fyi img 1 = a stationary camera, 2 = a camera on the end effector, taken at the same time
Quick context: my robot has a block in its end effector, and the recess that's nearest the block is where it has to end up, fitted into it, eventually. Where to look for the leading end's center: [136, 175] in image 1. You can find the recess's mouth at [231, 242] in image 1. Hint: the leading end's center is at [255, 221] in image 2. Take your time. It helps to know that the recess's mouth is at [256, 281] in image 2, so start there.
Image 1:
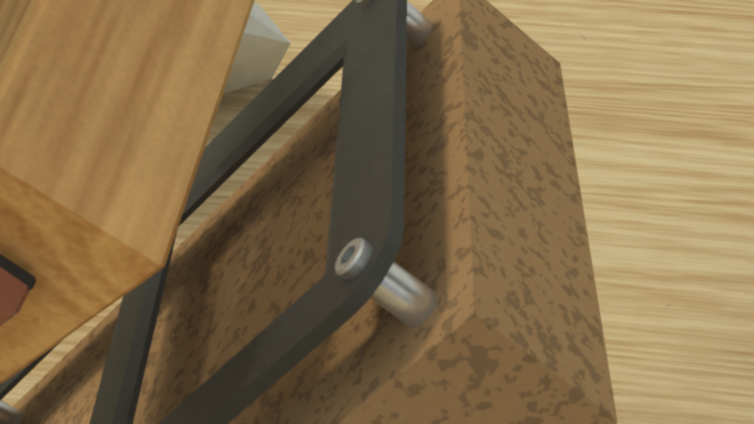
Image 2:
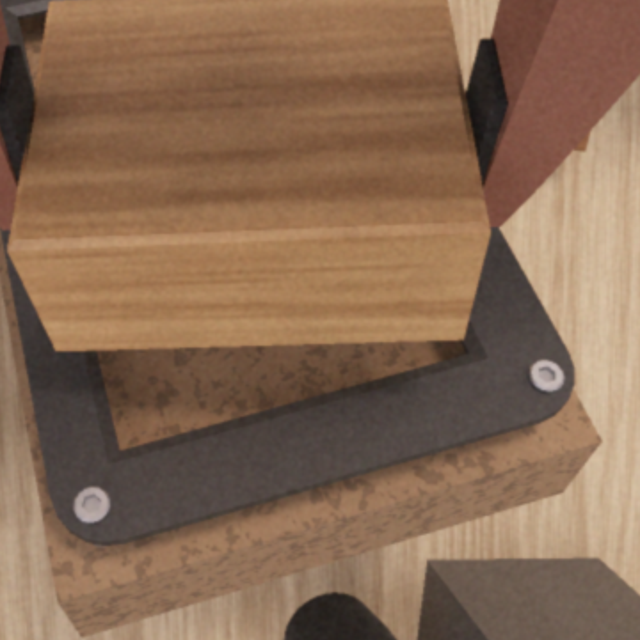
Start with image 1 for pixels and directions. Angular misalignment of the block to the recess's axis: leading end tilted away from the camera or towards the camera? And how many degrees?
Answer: 2° away

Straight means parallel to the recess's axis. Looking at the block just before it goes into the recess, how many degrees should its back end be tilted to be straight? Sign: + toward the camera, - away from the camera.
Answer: -2°

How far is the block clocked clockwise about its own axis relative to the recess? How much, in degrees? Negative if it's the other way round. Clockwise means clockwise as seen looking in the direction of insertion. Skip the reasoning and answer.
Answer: 17

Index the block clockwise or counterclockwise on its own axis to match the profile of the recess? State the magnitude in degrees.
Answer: 17° counterclockwise

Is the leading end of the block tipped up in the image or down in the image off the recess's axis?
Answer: Up

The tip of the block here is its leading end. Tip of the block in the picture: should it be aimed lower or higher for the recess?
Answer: lower

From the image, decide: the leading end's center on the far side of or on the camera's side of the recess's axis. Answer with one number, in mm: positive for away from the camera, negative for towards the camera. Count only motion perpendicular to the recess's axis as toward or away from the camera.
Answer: -0.2

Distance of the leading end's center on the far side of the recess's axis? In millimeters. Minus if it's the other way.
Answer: -0.2
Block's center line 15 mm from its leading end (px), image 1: [43, 116]
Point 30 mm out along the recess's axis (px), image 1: [56, 117]
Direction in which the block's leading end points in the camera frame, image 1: [0.76, 0.52, 0.40]
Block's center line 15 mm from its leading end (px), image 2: [248, 156]
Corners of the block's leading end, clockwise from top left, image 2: [91, 127], [421, 110], [455, 337], [64, 348]
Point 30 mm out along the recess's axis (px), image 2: [257, 163]
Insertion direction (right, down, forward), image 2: [0.04, 0.57, 0.82]
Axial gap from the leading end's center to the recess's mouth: 16.7 mm
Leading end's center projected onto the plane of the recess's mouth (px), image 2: [255, 282]
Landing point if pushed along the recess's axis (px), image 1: [231, 243]
